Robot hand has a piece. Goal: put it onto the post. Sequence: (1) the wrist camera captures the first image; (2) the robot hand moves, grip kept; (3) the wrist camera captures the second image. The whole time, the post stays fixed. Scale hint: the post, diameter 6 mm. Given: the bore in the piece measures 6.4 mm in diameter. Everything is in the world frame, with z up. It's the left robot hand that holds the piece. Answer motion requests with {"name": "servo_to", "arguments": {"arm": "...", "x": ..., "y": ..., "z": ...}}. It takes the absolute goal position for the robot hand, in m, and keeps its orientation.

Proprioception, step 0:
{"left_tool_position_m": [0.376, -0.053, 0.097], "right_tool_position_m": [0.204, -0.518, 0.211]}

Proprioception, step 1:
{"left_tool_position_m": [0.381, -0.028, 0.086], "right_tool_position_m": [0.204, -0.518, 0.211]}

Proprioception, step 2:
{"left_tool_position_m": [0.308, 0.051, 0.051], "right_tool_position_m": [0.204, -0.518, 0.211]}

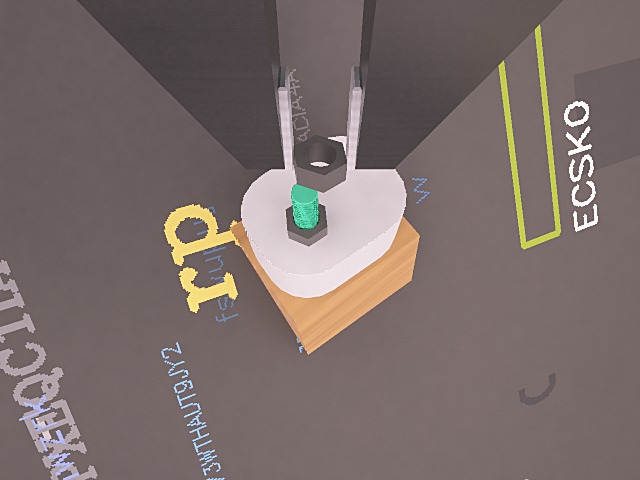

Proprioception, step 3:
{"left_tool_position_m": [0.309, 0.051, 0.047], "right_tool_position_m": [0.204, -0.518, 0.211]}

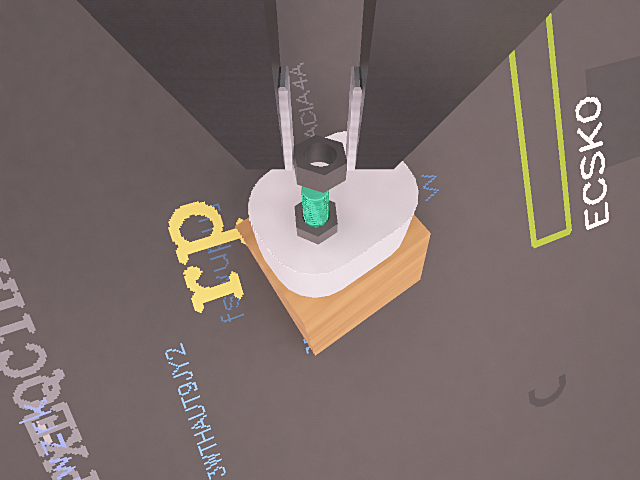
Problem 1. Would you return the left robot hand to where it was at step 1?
{"name": "servo_to", "arguments": {"arm": "left", "x": 0.381, "y": -0.028, "z": 0.086}}
